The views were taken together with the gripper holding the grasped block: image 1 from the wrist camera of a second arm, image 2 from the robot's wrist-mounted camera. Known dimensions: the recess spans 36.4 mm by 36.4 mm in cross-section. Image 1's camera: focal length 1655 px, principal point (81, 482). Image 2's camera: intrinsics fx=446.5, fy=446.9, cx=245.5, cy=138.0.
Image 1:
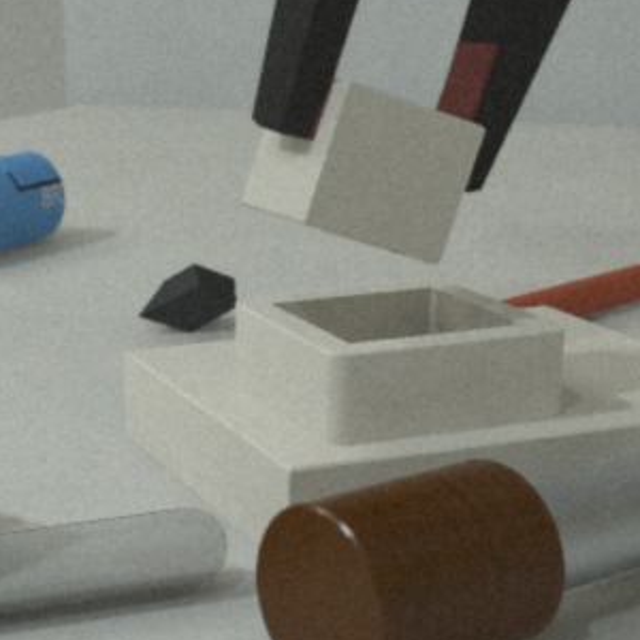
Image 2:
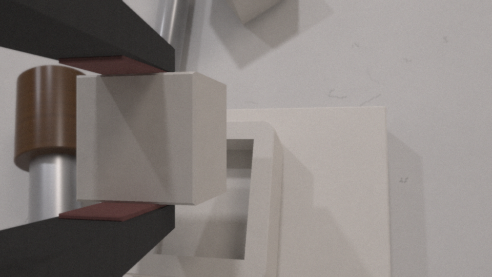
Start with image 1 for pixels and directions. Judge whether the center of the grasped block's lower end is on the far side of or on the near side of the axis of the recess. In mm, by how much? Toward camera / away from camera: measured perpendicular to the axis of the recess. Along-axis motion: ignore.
5.5 mm to the near side
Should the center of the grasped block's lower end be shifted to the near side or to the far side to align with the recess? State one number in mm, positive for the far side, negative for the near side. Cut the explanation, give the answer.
5.5
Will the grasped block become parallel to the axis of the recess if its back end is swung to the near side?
yes
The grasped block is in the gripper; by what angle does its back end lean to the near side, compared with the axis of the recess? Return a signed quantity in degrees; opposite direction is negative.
-11
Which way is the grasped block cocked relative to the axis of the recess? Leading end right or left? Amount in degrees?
17 deg left
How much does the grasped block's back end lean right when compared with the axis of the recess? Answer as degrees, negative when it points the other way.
17
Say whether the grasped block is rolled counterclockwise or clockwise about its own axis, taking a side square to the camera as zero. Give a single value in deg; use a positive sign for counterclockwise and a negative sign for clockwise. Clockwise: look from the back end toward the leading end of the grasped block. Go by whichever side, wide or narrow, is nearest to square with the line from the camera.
27
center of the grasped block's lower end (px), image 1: (337, 234)
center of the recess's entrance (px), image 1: (393, 313)
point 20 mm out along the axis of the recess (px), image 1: (396, 211)
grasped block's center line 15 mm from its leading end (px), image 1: (362, 158)
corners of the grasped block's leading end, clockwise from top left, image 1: (244, 206), (365, 243), (434, 265), (304, 225)
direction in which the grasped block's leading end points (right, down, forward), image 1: [-0.29, 0.94, 0.19]
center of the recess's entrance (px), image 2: (191, 195)
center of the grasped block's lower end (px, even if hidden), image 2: (177, 138)
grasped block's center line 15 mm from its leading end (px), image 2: (154, 138)
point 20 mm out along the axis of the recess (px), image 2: (165, 177)
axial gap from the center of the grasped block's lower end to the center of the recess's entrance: 16.6 mm
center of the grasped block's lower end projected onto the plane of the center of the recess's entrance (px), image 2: (196, 156)
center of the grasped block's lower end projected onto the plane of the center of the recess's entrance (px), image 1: (335, 319)
